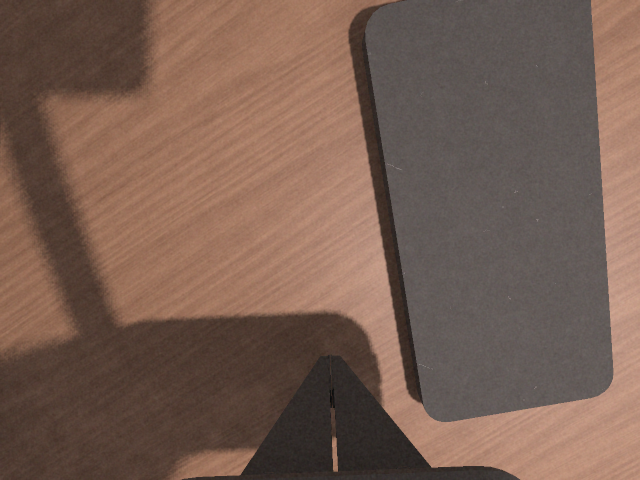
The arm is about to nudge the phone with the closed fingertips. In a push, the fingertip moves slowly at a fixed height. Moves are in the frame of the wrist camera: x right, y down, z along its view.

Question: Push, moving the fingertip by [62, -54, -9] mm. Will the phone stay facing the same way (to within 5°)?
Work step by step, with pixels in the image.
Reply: The push goes from [330, 363] to [494, 229].
In the image, it goes mostly right.
The center of mass is at [492, 217].
The push's line passes below the center of mass.
Pushing right, below the center of mass, turns it counterclockwise.
Answer: No.

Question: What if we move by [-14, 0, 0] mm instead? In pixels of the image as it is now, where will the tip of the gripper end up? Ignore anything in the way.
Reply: [295, 363]

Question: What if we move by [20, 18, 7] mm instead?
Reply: [377, 399]
